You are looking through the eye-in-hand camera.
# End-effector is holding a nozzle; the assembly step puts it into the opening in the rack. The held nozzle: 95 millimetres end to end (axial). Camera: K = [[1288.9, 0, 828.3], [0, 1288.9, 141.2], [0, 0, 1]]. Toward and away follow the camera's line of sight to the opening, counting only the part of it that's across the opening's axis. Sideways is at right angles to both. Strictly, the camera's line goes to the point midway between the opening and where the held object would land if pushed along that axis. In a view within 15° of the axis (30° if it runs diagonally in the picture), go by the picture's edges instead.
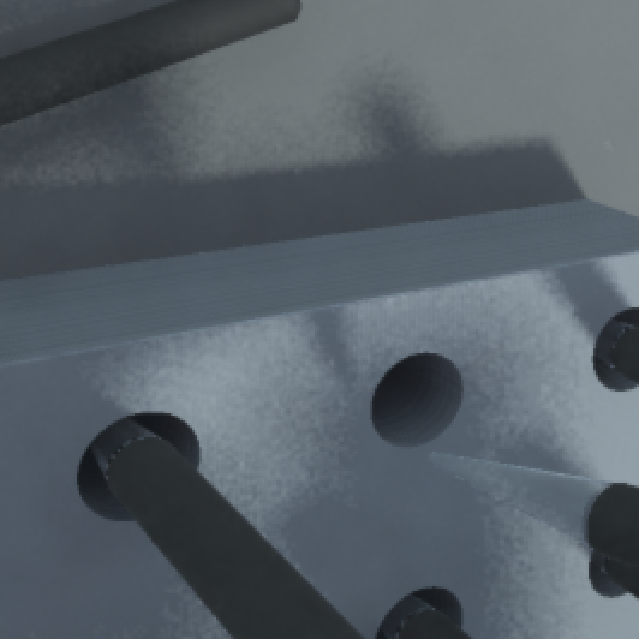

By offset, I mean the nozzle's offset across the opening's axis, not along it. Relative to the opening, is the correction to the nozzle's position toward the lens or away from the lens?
Away from the lens
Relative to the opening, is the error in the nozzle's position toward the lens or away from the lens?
Toward the lens
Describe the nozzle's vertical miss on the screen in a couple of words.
Too far down
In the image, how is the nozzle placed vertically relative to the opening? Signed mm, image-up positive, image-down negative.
-4.7 mm
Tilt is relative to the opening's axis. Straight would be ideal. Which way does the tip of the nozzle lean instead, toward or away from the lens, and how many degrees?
Toward the lens, 2°
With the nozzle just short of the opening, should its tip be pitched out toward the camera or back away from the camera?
Back away from the camera
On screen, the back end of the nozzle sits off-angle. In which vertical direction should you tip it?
Down
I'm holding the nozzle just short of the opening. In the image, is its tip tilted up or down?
Down
